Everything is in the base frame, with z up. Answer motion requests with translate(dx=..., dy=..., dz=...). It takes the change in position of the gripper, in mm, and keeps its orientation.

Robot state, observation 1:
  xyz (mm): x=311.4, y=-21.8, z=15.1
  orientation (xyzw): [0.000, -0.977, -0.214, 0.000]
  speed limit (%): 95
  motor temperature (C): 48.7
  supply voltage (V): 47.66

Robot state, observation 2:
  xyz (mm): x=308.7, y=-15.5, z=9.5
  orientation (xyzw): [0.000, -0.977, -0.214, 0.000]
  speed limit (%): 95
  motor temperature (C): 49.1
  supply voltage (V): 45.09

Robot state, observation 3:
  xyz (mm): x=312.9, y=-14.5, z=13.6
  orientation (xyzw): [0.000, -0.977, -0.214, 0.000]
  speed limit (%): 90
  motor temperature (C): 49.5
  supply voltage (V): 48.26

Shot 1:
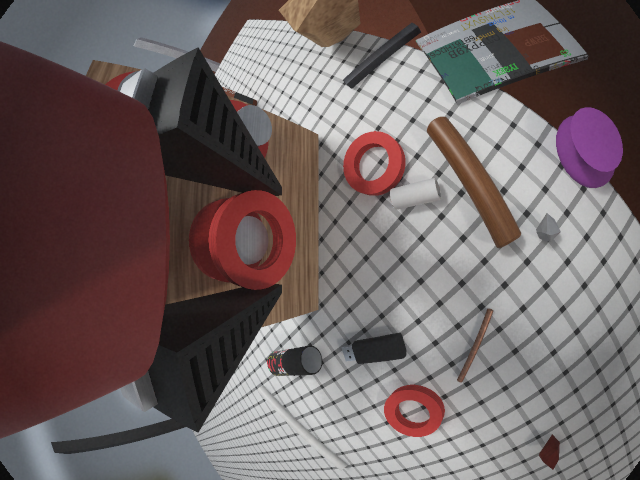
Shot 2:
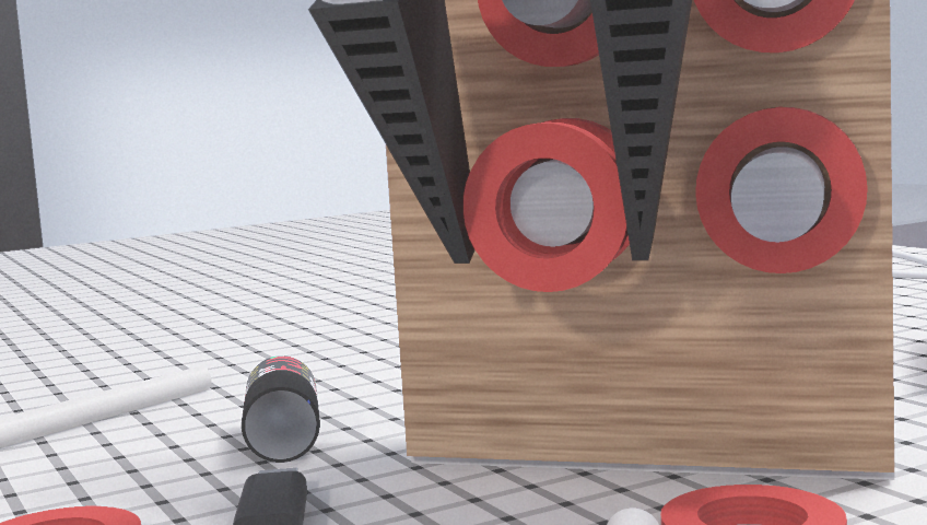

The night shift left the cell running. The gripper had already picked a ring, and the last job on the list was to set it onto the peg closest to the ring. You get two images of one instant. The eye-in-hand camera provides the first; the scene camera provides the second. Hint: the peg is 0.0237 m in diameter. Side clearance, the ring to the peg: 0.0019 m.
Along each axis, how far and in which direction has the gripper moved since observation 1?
x=1.5, y=7.3, z=-1.5

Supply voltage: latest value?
48.26 V

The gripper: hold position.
translate(dx=0.0, dy=0.0, dz=0.0)
